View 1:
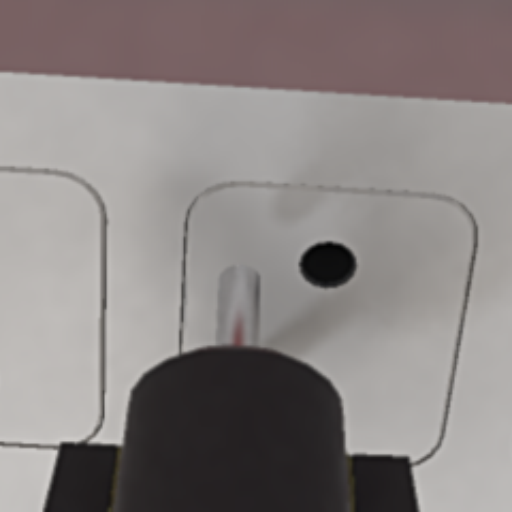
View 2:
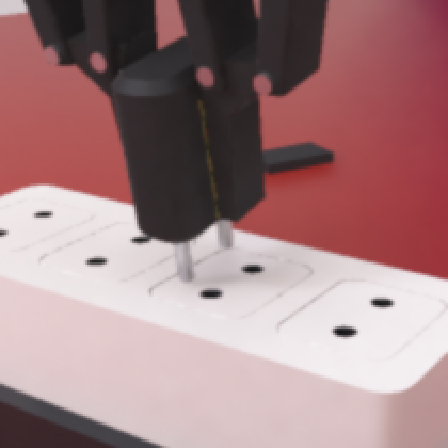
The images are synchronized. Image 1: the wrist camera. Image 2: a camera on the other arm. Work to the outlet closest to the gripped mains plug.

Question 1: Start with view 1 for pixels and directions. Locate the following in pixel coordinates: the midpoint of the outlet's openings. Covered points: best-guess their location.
(320, 334)

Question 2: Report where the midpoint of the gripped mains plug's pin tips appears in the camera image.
(237, 338)

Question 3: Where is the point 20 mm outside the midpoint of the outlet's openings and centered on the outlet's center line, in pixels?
(328, 476)

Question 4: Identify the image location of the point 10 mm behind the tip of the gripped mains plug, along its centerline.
(235, 416)

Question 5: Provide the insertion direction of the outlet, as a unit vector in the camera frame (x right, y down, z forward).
[0.02, -0.41, 0.91]

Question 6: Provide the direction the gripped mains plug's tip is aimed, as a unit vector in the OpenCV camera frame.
[0.02, -0.55, 0.84]

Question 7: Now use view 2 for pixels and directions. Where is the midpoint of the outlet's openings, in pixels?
(232, 281)

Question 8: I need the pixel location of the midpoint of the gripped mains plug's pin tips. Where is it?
(207, 261)

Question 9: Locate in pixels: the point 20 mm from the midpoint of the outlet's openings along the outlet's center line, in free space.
(230, 210)

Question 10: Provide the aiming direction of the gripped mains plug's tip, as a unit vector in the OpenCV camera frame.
[0.09, 0.84, 0.54]

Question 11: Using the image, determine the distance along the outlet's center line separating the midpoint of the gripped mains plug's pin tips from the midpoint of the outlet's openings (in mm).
3

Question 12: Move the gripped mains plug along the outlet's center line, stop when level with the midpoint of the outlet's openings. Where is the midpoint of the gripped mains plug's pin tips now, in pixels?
(207, 271)

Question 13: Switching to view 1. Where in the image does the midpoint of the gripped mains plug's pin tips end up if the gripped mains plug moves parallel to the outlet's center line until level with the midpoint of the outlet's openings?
(238, 319)

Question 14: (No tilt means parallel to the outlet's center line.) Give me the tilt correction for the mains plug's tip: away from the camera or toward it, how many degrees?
Away from the camera, 9.0°

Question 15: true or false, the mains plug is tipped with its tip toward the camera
true

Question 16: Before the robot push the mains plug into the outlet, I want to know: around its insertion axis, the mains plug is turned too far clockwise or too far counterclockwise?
Too far counterclockwise

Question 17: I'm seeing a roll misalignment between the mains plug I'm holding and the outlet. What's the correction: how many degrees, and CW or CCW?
1.6° CW

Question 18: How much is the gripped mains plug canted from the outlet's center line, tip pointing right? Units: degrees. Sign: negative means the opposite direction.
+0.2

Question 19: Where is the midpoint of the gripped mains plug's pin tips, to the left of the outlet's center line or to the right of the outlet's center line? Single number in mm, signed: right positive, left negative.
-9

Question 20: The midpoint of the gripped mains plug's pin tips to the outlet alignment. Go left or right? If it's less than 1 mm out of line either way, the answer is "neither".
right

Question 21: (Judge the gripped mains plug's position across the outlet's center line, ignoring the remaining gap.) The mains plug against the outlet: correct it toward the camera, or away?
away

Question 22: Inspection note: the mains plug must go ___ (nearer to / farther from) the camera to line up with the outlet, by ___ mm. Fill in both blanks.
Farther from, 2 mm

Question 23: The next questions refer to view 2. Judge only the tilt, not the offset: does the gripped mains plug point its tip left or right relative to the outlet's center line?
right

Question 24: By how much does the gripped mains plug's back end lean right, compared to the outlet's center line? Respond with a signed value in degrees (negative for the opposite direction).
-5.0
